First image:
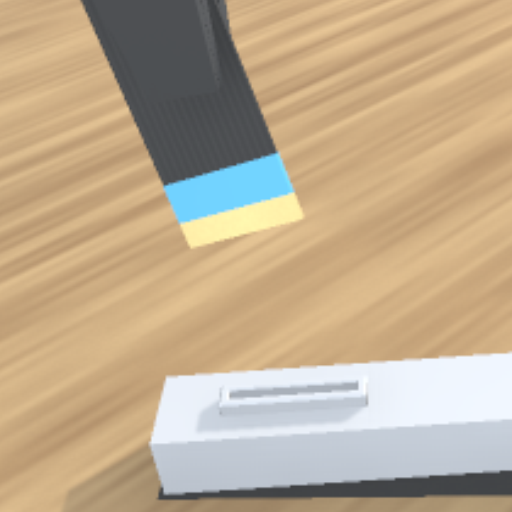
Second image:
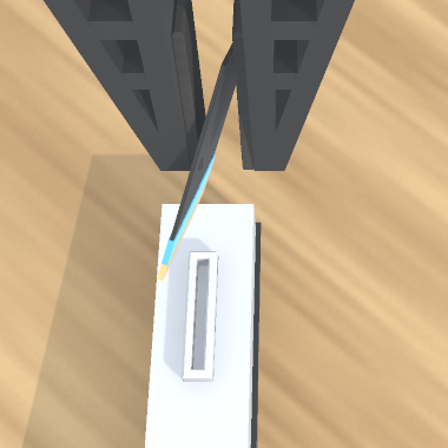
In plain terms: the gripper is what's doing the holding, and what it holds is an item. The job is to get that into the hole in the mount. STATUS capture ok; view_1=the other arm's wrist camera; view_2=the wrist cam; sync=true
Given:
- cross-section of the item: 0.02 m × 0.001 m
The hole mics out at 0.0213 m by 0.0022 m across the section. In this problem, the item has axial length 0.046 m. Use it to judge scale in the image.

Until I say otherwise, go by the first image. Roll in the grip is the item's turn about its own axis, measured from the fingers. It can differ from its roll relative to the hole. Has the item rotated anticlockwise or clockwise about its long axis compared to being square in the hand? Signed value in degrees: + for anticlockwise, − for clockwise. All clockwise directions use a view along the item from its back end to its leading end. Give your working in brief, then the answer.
Across its leading end, its midline runs from [191, 247] to [303, 218]
Square in the fingers, that would run from [185, 252] to [308, 212]
So it's rolled about 15° clockwise
Answer: -15

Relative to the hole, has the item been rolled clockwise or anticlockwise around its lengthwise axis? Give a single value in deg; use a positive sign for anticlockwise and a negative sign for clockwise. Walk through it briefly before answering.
Across its leading end, its midline runs from [191, 247] to [303, 218]
Matched to the hole, that would run from [185, 253] to [308, 212]
So it's rolled about 17° clockwise
Answer: -17

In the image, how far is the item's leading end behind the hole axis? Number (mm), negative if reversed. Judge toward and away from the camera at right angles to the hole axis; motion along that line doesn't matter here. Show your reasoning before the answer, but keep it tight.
The first image: leading end at [246, 233], hole at [292, 389]
The second image: leading end at [181, 233], hole at [199, 311]
Let g be the gap along the axis, d the offset away from the first image's camera, and s the offset to the right in the first image
s ≈ -2.5 mm
In the first image it looks 24.2 mm out along the axis: 0.8 g + 0.6 d = 24.2
In the second image it looks 0.1 mm across the axis (right is positive): 1.0 d - 0.08 s = 0.1
Solving: g = 30.3 mm, d = -0.1 mm
Answer: -0.1

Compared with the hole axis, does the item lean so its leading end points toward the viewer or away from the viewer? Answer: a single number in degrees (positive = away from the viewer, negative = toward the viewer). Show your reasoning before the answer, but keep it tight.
If it were straight, the item would be seen about 61° from end-on
It's seen about 79° from end-on
Its back end leans 79 - 61 = 18° away from the viewer, so its leading end points toward the viewer
Answer: -18

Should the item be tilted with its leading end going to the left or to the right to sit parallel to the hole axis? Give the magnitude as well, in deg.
left, 12 deg

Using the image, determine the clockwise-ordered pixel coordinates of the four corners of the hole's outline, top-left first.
[229, 389], [356, 380], [356, 389], [228, 398]

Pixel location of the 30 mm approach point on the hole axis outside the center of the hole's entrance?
[262, 232]

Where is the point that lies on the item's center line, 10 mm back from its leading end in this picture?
[219, 169]

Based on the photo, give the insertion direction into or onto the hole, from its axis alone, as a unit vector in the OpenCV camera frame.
[0.06, 0.76, 0.65]

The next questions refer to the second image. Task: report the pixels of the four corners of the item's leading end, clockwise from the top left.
[198, 190], [203, 192], [162, 281], [156, 279]

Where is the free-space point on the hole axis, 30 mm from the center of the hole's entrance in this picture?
[184, 248]

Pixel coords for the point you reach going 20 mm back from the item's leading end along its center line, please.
[206, 151]

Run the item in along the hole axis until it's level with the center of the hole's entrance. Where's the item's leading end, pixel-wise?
[197, 299]

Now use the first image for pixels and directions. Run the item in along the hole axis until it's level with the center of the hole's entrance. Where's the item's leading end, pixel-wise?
[278, 392]
